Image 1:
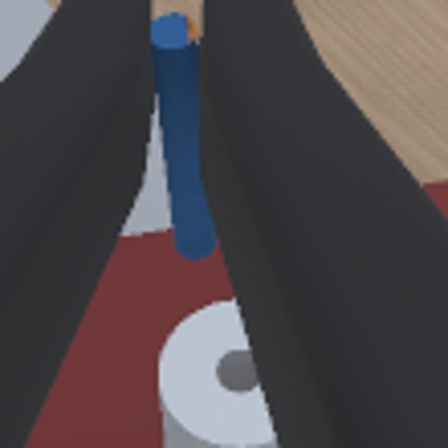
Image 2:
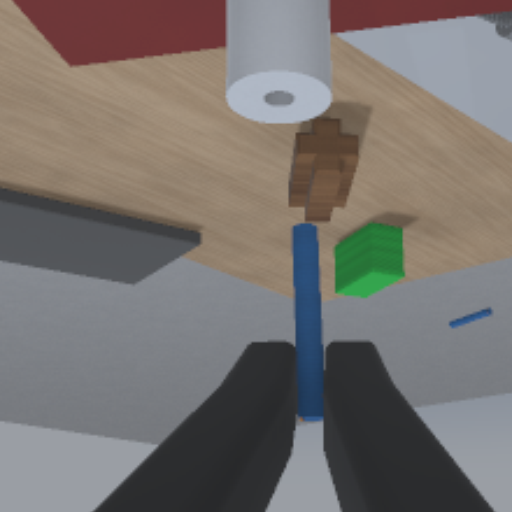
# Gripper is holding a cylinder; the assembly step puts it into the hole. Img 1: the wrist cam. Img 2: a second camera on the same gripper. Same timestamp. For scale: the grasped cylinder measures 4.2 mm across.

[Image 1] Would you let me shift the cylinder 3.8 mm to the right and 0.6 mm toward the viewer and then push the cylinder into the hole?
Yes. It's already straight, so go ahead.
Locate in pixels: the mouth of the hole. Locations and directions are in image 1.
(240, 370)
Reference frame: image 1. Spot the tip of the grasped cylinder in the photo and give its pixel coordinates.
(195, 242)
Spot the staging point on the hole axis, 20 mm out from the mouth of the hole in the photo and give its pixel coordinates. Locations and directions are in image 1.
(235, 264)
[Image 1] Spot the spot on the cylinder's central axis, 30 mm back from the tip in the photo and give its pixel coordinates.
(173, 39)
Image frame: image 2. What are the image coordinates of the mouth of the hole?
(279, 98)
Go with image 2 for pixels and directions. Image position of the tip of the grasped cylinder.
(304, 228)
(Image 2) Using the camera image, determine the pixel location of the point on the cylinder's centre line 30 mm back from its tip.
(312, 412)
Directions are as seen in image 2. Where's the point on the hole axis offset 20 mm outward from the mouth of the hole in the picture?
(280, 208)
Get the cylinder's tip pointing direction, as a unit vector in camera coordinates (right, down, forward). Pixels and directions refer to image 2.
[-0.05, -0.95, 0.30]
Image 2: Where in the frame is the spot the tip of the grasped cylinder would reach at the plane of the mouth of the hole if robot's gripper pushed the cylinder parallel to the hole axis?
(302, 99)
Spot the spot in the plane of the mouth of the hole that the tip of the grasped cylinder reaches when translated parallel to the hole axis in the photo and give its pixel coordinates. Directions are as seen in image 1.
(204, 367)
